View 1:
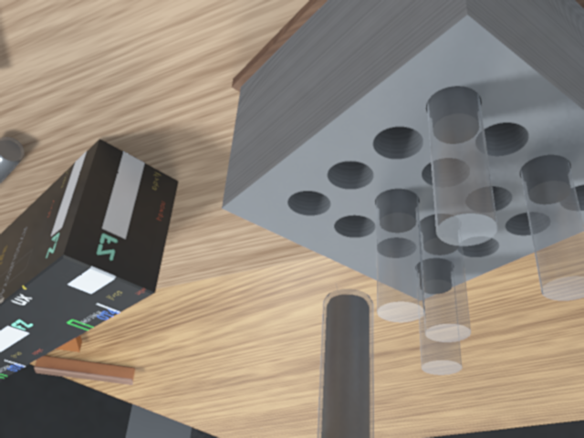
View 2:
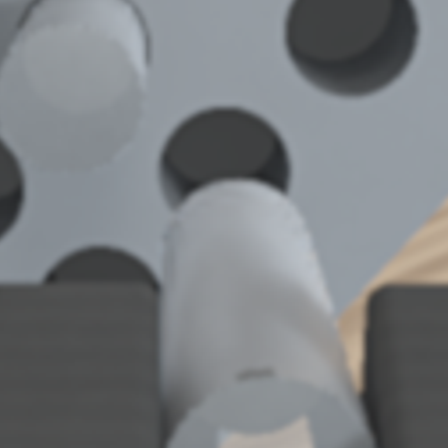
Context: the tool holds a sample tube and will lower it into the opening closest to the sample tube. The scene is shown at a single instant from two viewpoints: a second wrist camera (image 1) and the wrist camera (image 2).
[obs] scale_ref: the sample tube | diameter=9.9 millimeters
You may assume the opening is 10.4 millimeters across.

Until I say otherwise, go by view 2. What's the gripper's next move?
It's lined up and straight, so slide it straight in.
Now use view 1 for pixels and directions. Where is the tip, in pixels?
(348, 299)
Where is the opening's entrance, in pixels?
(350, 175)
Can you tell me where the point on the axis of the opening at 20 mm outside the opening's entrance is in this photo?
(349, 252)
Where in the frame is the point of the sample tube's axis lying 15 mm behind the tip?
(346, 372)
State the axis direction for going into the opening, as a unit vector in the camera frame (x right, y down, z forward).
[0.07, -0.83, 0.56]
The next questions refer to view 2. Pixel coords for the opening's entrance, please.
(224, 172)
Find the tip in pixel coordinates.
(236, 251)
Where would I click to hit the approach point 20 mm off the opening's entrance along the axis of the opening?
(231, 220)
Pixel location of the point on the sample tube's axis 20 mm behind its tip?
(246, 321)
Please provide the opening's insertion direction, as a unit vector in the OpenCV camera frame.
[0.00, -0.21, 0.98]
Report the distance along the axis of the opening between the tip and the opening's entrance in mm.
30.8 mm
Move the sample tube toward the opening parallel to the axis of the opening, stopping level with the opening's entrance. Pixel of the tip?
(224, 172)
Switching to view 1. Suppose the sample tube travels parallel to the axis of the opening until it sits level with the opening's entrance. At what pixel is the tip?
(350, 175)
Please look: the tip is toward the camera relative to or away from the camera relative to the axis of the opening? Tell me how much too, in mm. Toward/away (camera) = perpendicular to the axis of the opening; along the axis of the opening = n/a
0.0 mm
